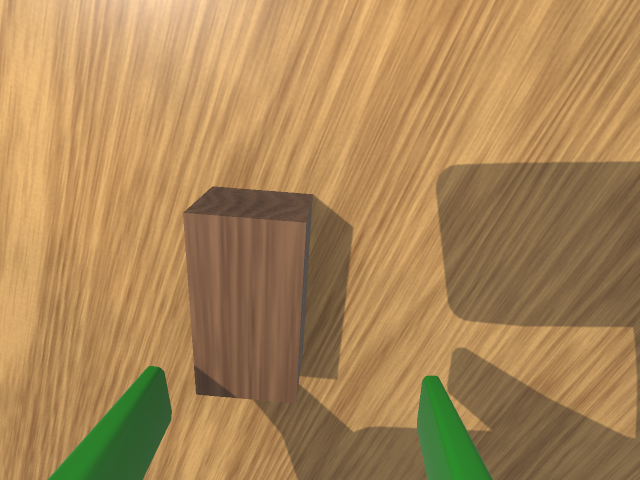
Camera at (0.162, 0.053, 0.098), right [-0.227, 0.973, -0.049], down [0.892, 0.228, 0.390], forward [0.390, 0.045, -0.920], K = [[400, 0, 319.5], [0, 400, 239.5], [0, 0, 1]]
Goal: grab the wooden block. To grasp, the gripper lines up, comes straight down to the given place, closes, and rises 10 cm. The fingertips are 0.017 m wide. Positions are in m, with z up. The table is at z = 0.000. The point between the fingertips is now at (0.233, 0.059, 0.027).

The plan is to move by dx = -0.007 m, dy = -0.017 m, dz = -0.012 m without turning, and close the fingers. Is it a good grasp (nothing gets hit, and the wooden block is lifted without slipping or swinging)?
Yes

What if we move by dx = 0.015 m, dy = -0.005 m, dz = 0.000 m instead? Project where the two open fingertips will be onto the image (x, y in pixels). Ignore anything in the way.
(143, 432) and (379, 442)

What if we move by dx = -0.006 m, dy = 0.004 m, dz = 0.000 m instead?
(186, 377) and (444, 386)

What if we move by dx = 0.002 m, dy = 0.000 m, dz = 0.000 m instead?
(167, 397) and (416, 407)

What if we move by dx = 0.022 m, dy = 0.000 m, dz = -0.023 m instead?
(192, 390) and (381, 396)

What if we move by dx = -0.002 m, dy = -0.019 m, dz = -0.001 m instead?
(90, 364) and (341, 373)

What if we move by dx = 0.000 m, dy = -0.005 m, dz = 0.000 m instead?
(148, 387) and (399, 396)
